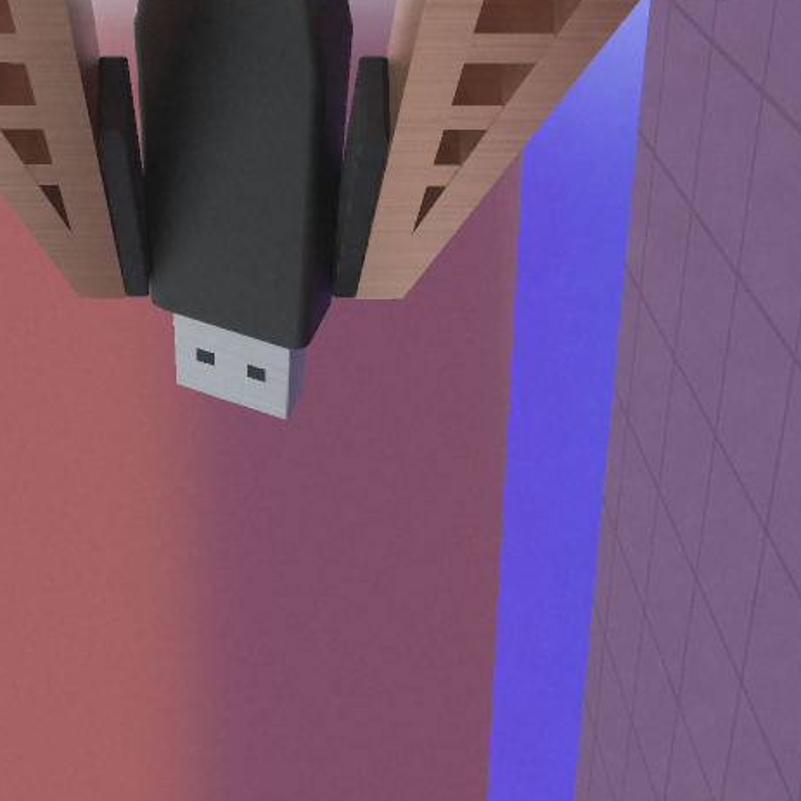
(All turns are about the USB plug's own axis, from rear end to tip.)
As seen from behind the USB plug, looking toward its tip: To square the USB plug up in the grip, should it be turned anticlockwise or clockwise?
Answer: anticlockwise
